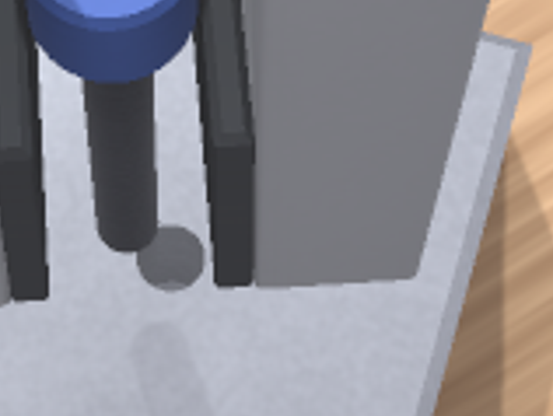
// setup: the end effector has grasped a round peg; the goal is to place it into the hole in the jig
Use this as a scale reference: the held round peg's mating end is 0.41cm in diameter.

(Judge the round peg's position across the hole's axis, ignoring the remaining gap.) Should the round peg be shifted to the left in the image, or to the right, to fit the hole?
It should be shifted to the right.
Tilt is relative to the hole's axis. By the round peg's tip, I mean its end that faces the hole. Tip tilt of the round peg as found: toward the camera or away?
As found, the tip is tilted 3° toward the camera.
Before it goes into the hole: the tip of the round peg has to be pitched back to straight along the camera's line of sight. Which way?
Away from the lens
